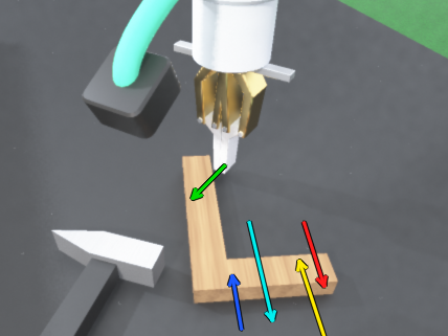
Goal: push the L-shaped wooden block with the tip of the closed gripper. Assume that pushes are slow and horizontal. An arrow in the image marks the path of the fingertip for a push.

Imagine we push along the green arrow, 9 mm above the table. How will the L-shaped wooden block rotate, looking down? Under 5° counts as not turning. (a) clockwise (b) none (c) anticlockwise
c
